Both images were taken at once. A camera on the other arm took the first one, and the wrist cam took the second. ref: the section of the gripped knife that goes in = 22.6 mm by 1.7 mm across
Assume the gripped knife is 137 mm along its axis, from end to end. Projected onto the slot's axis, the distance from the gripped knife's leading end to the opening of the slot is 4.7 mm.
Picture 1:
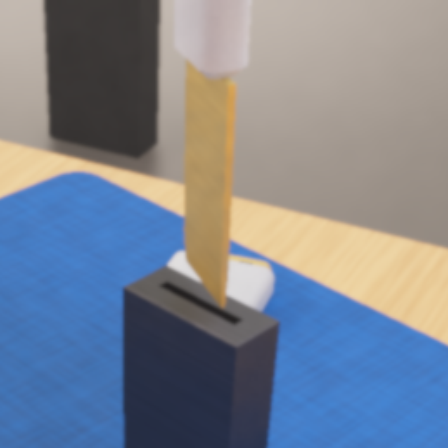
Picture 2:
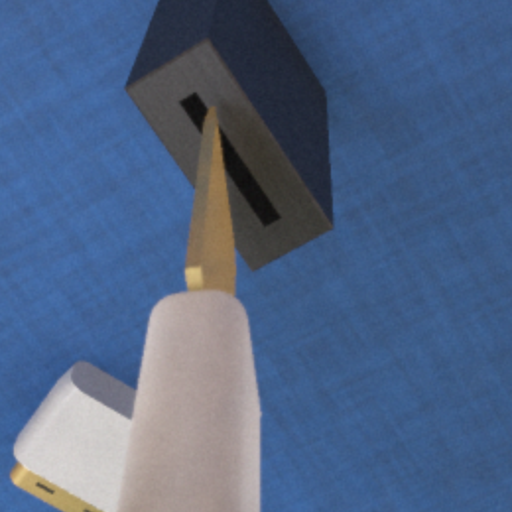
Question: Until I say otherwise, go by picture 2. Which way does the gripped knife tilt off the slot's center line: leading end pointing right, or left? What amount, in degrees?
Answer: 1.4 deg left
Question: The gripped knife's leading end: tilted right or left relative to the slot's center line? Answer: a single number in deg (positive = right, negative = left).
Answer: -1.4
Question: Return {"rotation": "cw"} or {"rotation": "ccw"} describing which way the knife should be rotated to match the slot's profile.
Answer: {"rotation": "ccw"}
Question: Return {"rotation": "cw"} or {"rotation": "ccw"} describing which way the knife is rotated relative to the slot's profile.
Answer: {"rotation": "cw"}
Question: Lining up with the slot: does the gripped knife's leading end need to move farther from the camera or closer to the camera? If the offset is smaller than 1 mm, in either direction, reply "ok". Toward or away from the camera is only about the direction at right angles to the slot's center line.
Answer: ok
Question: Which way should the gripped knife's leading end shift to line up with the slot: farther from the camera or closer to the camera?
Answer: Closer
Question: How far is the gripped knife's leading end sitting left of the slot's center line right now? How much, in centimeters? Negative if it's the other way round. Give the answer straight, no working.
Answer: 0.10
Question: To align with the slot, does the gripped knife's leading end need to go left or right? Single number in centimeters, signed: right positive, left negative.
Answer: 0.10
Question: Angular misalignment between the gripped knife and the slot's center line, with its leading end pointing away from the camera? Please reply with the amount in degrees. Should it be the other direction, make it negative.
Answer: 0.7
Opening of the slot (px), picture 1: [199, 302]
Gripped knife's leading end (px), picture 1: [204, 283]
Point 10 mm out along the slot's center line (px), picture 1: [201, 264]
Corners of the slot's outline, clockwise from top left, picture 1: [158, 285], [167, 281], [243, 320], [234, 325]
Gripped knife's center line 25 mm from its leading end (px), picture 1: [207, 183]
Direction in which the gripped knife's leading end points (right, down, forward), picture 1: [0.03, 0.77, 0.63]
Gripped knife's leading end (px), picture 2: [222, 176]
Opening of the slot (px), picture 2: [231, 160]
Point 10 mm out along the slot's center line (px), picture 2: [227, 187]
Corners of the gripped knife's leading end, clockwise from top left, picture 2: [209, 107], [215, 106], [234, 242], [228, 242]
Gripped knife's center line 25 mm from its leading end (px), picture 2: [215, 252]
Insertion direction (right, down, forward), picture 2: [0.08, -0.43, 0.90]
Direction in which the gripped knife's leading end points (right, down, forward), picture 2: [0.05, -0.42, 0.91]
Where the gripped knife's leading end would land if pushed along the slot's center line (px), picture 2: [223, 163]
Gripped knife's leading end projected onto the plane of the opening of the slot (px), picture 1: [203, 300]
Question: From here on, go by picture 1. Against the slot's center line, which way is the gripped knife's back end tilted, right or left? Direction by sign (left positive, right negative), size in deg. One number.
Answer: 1.2
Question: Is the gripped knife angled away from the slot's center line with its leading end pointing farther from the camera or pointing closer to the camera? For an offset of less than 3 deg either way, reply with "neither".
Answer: neither
